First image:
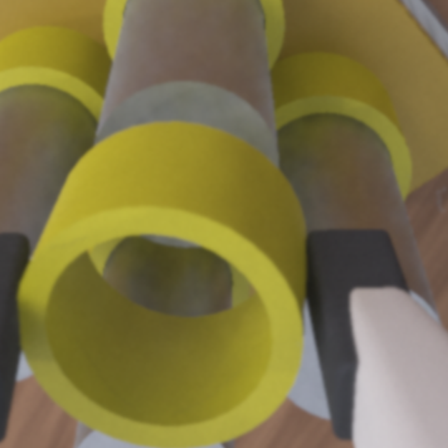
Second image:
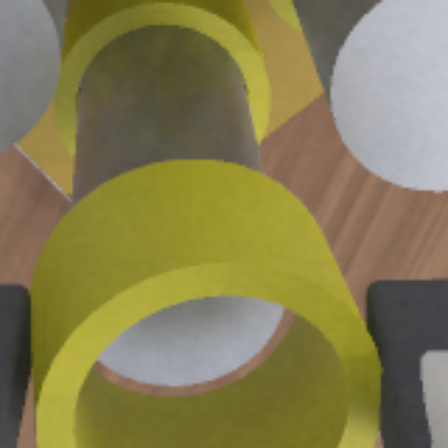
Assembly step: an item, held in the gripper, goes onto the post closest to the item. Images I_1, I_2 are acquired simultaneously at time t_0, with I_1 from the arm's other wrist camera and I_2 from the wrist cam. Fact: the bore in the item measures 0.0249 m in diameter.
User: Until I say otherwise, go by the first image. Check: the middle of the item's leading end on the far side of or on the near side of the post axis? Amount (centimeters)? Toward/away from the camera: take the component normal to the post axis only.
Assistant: far side, 0.5 cm
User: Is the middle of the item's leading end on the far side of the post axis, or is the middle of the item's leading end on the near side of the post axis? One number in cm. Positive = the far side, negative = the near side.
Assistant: 0.5
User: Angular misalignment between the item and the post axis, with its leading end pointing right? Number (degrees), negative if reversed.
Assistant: 5
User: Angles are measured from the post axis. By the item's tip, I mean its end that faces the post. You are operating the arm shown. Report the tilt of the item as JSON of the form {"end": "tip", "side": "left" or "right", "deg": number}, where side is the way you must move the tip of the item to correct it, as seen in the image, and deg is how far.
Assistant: {"end": "tip", "side": "left", "deg": 5}
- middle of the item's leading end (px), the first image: (180, 233)
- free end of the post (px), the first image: (185, 166)
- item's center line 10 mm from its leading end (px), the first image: (169, 279)
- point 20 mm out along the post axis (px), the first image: (180, 252)
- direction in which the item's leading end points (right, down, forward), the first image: [0.14, -0.34, 0.93]
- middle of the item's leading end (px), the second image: (182, 294)
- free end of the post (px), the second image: (176, 292)
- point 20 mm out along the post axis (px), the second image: (184, 407)
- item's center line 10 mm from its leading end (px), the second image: (197, 351)
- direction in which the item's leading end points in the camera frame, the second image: [-0.14, -0.34, 0.93]
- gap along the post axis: 0.8 cm
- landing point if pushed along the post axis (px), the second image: (179, 253)
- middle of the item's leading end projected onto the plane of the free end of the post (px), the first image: (182, 199)
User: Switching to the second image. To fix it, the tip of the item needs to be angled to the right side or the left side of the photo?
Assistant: It needs to be angled to the right side.
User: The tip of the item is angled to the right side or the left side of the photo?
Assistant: It is angled to the left side.
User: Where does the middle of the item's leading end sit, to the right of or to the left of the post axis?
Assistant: right
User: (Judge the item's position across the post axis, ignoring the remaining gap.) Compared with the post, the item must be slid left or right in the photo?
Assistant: Left
